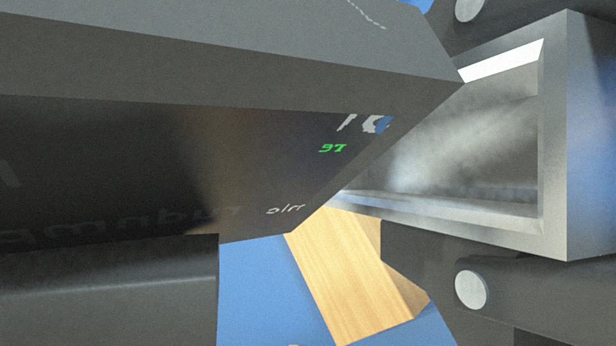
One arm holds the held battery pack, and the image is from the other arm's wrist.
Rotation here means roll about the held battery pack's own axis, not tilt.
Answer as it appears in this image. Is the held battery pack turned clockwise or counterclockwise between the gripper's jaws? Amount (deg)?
28° counterclockwise
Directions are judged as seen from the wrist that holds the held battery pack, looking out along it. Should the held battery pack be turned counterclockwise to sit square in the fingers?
no
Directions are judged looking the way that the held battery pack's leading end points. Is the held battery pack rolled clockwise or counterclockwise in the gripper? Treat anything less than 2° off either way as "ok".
counterclockwise
